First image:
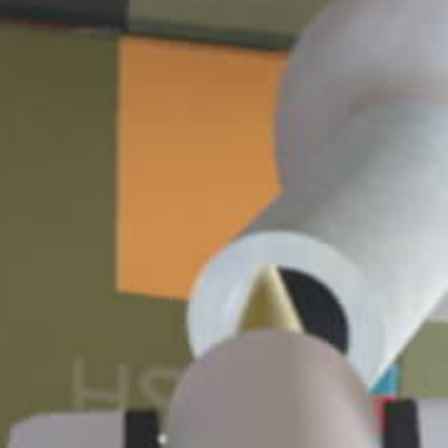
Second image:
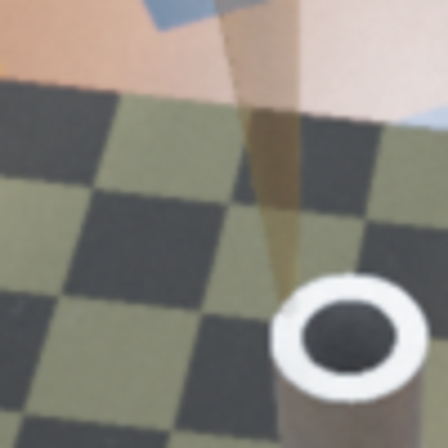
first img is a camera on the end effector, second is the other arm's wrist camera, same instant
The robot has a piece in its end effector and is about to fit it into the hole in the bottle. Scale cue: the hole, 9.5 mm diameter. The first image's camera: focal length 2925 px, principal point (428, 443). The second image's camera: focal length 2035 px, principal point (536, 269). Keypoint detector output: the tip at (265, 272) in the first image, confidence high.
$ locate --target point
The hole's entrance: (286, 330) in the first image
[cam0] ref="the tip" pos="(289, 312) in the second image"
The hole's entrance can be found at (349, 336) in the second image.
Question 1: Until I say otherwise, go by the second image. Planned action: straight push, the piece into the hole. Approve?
No. Swing the piece's back end 3 deg to the right and 18 deg toward the viewer, pivoting on its tip. Shift the piece 5.5 mm to the right. Then guide it straight in.
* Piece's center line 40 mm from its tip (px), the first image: (272, 440)
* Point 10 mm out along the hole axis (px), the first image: (244, 376)
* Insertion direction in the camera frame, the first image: [0.24, -0.35, 0.91]
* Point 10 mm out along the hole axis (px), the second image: (348, 272)
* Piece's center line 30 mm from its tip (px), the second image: (259, 28)
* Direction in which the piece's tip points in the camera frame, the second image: [0.02, 0.82, 0.57]
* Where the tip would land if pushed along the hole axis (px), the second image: (290, 337)
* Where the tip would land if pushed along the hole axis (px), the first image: (281, 255)
